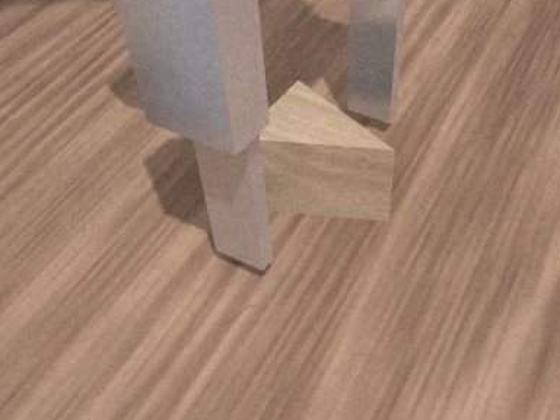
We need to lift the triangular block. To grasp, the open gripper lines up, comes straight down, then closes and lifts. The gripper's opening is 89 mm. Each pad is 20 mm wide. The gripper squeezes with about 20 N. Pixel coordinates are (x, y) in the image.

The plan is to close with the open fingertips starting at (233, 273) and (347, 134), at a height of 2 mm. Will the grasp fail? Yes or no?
No
